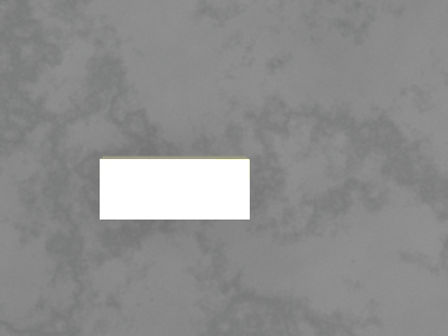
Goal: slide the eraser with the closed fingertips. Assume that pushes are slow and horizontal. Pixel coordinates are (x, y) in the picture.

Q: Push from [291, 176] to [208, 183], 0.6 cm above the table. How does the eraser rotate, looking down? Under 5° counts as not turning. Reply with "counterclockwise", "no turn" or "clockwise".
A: no turn
